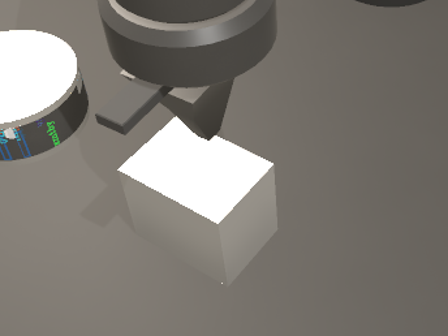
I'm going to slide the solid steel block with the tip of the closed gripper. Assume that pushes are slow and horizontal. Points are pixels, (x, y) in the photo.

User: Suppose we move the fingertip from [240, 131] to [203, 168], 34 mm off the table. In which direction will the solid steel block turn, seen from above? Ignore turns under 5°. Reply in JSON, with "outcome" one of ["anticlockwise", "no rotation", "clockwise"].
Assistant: {"outcome": "anticlockwise"}
